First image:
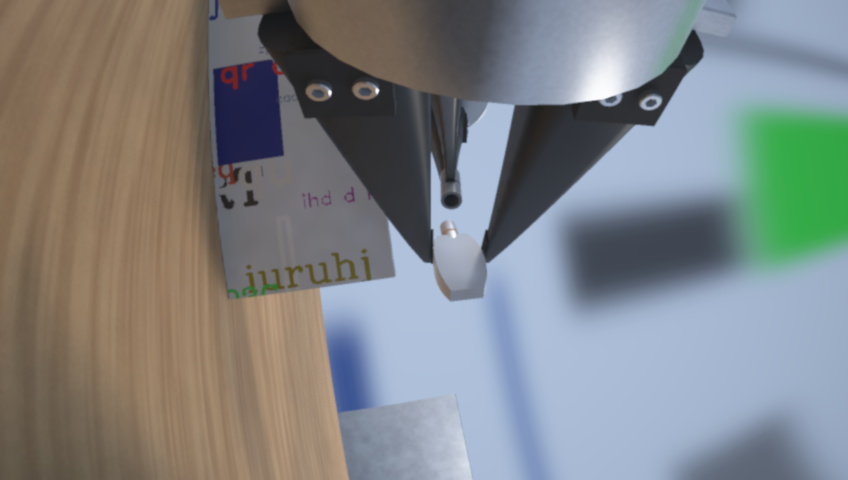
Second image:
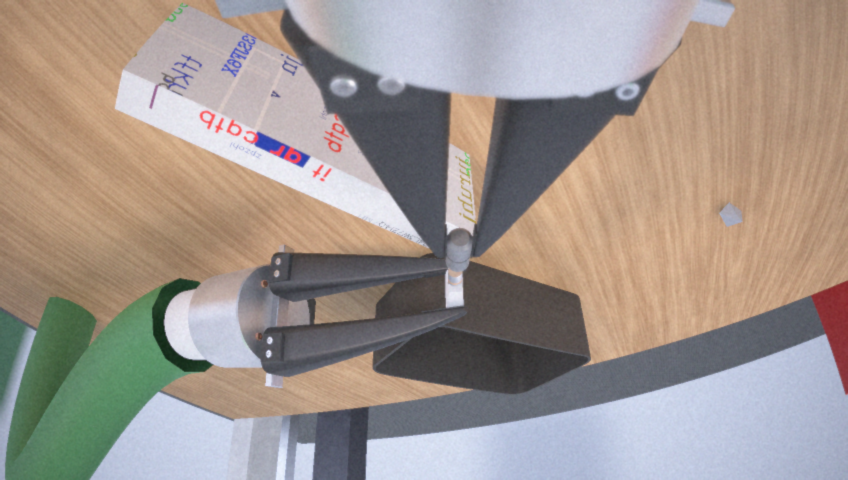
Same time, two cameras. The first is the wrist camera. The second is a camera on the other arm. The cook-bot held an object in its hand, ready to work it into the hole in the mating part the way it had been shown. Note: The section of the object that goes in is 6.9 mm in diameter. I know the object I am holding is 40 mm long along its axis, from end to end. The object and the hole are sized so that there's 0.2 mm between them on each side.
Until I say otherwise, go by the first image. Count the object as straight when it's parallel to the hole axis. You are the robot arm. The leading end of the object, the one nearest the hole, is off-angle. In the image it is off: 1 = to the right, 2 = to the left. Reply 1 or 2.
2

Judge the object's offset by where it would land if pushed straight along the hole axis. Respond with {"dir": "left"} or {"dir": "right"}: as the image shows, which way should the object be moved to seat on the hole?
{"dir": "right"}
